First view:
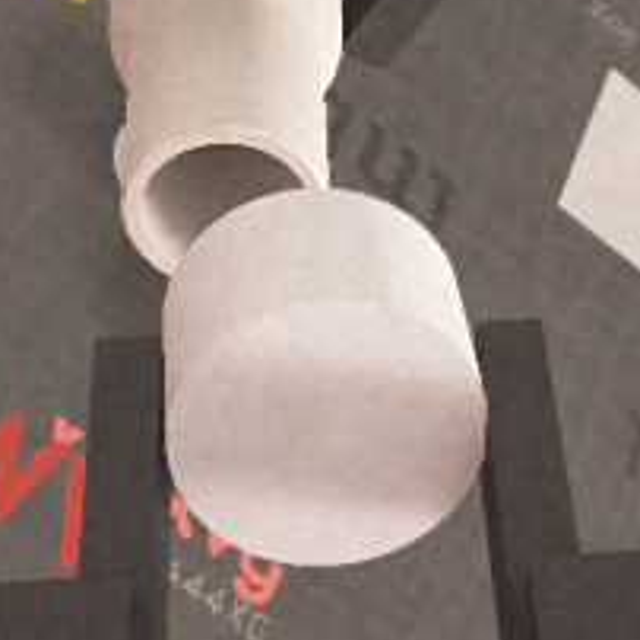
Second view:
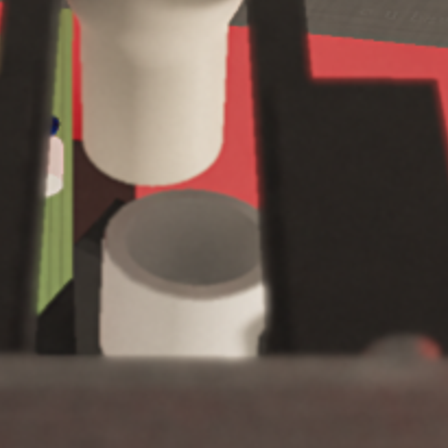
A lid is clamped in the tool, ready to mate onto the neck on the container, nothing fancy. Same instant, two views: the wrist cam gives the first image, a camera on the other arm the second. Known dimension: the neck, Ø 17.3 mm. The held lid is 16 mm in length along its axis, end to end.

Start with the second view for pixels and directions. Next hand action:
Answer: Swing the lid's rear end 2° right and 10° to the far side, pivoting on its leading end. Move the lid 6 mm left and 4 mm to the far side. Then slide it straight on.
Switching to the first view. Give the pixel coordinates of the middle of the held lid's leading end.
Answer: (311, 318)
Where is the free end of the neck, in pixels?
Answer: (225, 212)
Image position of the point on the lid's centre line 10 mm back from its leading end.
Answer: (322, 391)
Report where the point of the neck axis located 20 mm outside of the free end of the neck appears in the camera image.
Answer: (224, 380)
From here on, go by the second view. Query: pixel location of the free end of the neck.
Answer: (152, 138)
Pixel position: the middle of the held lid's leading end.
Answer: (194, 239)
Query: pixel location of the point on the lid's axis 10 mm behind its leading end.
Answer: (189, 302)
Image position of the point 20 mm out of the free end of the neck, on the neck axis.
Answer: (151, 249)
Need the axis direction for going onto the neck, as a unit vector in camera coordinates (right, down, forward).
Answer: [0.02, -0.83, -0.55]
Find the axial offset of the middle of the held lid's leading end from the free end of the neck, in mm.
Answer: 14
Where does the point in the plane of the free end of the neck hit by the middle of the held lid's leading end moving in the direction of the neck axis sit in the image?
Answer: (197, 160)
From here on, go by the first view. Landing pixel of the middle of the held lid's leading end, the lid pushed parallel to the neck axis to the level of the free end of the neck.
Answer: (306, 205)
